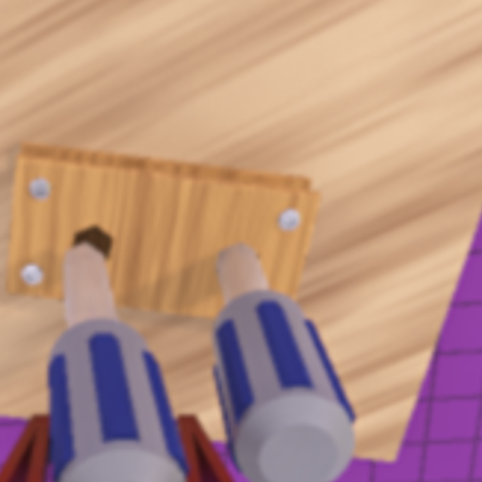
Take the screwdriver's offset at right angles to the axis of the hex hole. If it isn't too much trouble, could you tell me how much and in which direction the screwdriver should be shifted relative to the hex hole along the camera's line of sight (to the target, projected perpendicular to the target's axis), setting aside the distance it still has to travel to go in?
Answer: 1 mm toward the camera
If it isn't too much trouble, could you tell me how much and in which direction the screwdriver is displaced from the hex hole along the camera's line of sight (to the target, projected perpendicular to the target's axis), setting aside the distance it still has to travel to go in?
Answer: 1 mm away from the camera
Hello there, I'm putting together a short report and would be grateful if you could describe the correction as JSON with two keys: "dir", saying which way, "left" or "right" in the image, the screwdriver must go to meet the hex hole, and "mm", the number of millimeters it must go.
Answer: {"dir": "right", "mm": 2}
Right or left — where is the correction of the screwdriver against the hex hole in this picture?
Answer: Right
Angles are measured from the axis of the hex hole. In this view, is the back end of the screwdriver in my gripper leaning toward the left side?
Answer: No
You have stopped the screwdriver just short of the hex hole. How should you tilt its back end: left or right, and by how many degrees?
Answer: Left, 5°
